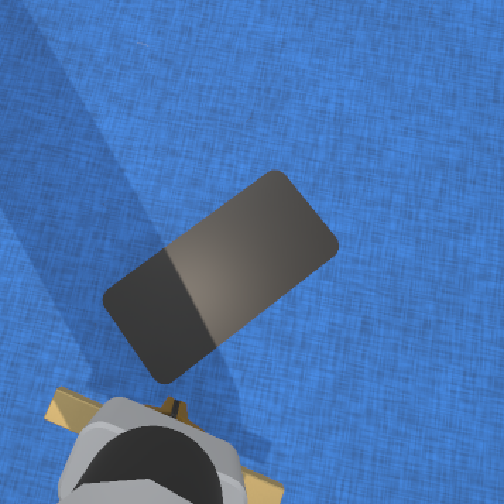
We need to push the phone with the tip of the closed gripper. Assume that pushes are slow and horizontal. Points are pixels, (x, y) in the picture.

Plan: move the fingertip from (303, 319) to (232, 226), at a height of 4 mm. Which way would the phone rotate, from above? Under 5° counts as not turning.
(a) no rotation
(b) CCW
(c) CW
b
